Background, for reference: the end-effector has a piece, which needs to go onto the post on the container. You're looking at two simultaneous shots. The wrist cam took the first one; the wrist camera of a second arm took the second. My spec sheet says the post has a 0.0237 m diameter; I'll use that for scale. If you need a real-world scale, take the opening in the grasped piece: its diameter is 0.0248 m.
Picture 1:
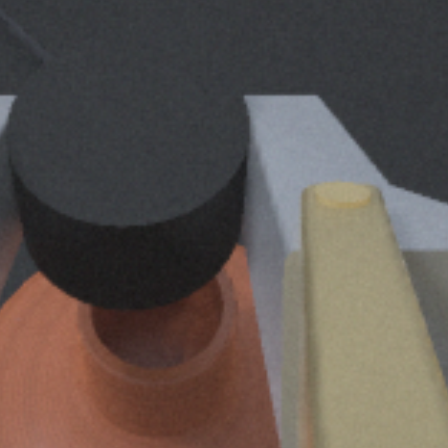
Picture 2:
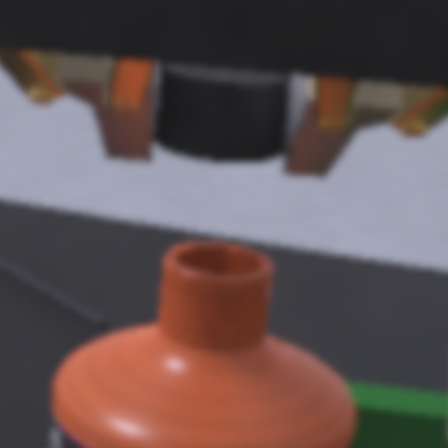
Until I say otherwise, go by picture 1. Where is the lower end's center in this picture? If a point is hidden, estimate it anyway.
(132, 209)
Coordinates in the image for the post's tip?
(156, 303)
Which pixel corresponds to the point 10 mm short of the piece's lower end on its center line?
(130, 158)
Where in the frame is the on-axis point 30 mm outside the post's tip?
(153, 174)
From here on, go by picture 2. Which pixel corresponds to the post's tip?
(219, 260)
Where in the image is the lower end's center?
(218, 146)
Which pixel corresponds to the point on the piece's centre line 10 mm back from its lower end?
(223, 100)
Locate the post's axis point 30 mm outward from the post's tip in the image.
(232, 126)
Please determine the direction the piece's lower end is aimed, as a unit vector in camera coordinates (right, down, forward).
[-0.09, 0.97, 0.21]
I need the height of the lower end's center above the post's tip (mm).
25.9
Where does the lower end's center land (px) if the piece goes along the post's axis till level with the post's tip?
(207, 262)
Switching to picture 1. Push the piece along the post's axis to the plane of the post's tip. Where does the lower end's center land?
(138, 317)
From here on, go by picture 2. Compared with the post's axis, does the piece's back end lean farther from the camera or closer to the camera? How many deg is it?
0 degrees
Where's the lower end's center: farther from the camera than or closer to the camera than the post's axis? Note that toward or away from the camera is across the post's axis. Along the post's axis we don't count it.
Closer
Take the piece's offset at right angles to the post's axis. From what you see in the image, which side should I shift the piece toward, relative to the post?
The right
